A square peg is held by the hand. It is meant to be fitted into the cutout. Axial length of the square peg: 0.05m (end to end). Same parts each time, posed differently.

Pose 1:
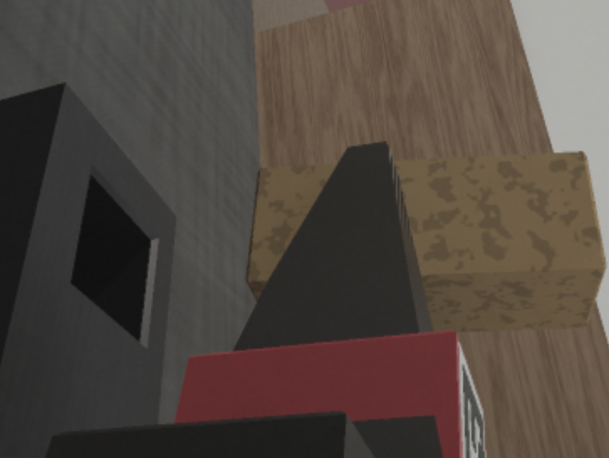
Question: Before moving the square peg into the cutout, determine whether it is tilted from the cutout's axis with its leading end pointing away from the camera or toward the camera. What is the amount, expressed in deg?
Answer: Toward, 4°
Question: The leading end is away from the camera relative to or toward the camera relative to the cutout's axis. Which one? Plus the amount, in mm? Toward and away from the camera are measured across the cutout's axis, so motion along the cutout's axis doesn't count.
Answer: Toward, 3 mm
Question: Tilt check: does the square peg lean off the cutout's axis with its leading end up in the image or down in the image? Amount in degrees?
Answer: Up, 10°
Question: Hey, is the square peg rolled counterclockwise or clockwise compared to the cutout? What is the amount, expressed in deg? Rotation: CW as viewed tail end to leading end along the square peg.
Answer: Counterclockwise, 3°
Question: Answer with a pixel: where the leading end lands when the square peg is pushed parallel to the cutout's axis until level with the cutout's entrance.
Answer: (116, 288)
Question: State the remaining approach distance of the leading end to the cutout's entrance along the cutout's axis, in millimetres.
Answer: 26 mm

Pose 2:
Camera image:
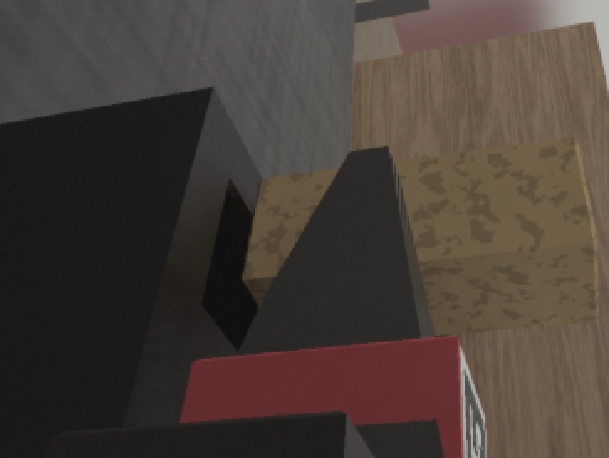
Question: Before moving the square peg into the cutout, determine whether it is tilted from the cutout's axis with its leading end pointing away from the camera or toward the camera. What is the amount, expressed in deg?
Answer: Toward, 1°
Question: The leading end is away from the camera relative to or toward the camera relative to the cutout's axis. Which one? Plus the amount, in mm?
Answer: Away, 6 mm
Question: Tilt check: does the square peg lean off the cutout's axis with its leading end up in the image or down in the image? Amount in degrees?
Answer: Up, 1°
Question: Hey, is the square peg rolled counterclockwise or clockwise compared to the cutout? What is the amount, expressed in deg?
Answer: 0°
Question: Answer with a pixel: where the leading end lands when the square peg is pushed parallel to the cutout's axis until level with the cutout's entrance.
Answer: (259, 265)
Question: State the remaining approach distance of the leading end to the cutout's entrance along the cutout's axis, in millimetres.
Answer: 2 mm

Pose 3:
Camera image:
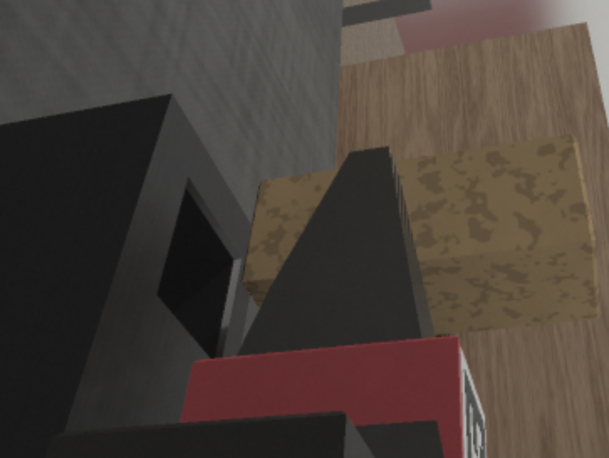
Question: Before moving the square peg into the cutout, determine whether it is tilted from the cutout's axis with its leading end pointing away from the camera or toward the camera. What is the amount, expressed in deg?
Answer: 0°
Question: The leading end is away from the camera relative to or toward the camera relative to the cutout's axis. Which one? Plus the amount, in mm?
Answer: 0 mm
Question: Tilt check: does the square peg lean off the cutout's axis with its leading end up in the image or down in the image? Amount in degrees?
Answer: 0°
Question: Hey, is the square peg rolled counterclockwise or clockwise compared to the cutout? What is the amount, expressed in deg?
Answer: 0°
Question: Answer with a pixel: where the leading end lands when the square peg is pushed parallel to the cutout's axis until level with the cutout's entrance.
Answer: (204, 274)
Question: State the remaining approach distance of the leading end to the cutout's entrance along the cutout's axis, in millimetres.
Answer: 12 mm

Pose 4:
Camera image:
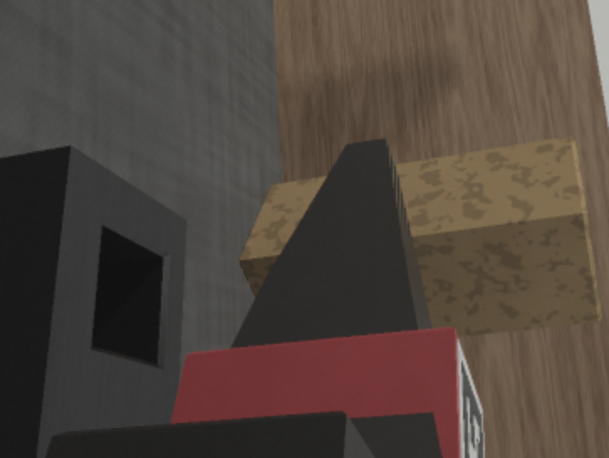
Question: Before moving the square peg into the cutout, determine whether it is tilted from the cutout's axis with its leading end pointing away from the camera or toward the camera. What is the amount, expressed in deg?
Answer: Away, 1°
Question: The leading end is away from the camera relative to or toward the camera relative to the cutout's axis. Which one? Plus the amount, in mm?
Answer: Toward, 7 mm
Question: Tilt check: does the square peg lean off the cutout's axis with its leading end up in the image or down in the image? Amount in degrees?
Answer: 0°
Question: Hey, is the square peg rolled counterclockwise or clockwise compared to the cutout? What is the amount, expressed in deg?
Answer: Clockwise, 34°
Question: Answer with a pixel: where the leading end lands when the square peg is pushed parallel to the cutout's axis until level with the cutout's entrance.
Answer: (110, 289)
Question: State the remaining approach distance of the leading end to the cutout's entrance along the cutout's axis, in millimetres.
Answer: 30 mm
